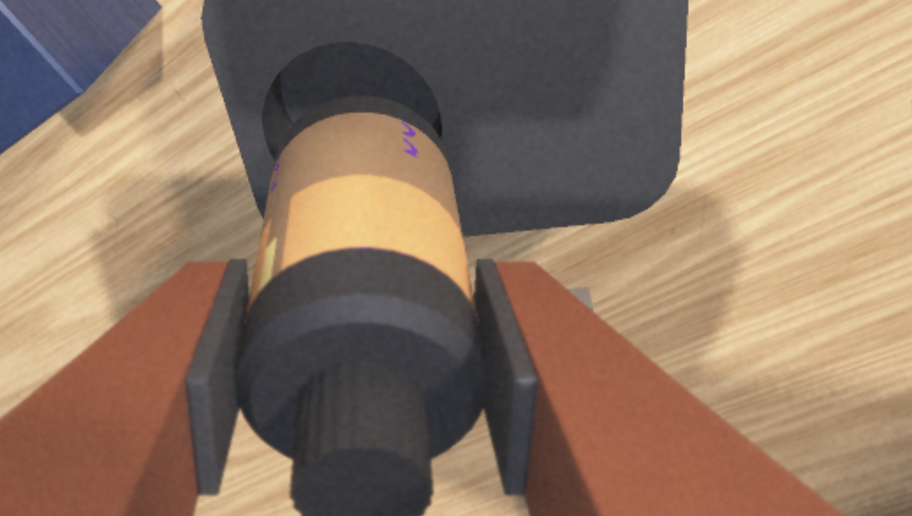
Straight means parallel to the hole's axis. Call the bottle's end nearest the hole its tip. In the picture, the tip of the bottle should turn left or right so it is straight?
right
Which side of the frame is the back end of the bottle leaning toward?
Right
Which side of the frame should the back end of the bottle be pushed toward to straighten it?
Left
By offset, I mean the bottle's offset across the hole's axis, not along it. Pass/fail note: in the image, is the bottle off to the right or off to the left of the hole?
Off to the right
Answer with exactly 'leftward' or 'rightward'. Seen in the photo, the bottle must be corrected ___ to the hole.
leftward
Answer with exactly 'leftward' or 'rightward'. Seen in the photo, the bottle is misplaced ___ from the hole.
rightward
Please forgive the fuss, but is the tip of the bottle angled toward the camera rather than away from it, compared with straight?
No
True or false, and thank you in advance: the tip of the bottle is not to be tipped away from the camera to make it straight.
True
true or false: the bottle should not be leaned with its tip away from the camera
true
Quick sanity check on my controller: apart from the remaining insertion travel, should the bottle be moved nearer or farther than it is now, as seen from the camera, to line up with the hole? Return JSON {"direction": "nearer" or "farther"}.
{"direction": "nearer"}
